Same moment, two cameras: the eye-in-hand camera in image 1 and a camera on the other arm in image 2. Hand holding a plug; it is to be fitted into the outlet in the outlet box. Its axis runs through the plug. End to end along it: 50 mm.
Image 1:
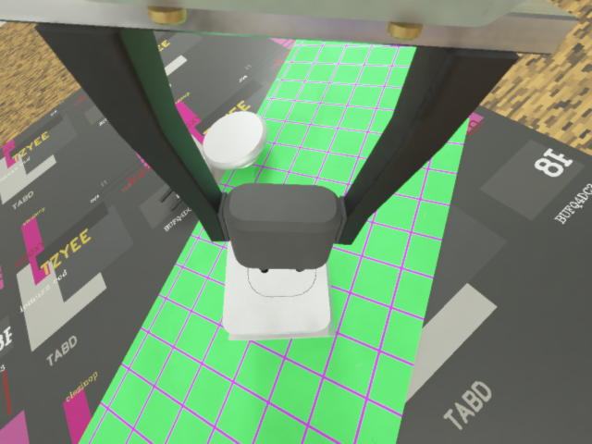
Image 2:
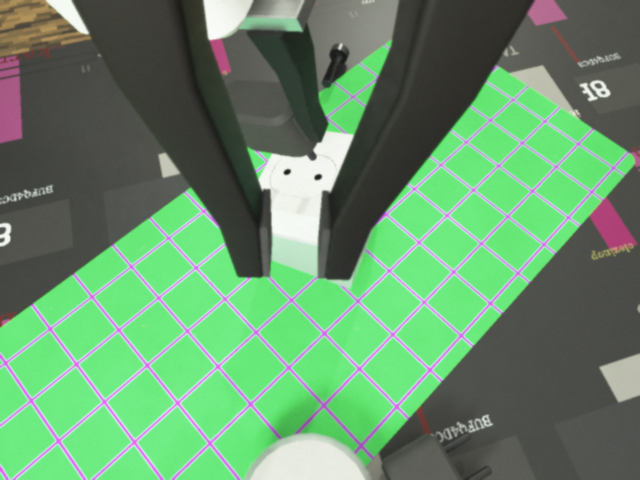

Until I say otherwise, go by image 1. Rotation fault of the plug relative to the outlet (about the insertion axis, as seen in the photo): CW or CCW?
CW

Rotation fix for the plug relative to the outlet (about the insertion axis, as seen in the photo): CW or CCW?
CCW

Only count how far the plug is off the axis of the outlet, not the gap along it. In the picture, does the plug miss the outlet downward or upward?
It misses downward in the picture.

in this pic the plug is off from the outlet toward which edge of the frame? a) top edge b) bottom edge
b

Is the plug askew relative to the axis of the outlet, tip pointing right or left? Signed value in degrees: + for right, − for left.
-2.1

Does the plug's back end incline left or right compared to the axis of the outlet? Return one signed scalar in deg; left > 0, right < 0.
-2.1

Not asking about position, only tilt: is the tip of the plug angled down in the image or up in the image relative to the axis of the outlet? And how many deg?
11.5° down

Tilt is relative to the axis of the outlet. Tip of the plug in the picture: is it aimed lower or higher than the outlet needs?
lower
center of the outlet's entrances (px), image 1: [282, 268]
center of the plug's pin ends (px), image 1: [281, 267]
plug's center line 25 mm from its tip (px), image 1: [282, 240]
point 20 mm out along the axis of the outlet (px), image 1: [280, 257]
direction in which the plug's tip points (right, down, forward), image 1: [-0.06, 0.59, 0.80]
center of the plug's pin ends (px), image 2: [297, 155]
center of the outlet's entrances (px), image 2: [302, 174]
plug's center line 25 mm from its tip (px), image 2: [278, 129]
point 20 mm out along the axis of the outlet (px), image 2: [292, 150]
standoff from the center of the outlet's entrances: 12.7 mm
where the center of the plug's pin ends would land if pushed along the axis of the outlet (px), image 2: [304, 170]
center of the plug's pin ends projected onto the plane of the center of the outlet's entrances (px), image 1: [282, 273]
